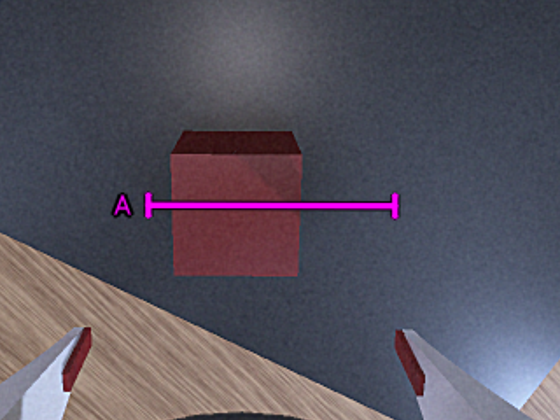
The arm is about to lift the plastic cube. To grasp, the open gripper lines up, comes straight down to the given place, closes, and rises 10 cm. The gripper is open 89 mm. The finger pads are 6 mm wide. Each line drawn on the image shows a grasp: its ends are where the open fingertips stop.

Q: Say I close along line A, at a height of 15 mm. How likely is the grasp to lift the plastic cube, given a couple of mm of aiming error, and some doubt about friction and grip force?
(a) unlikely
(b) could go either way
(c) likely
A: c
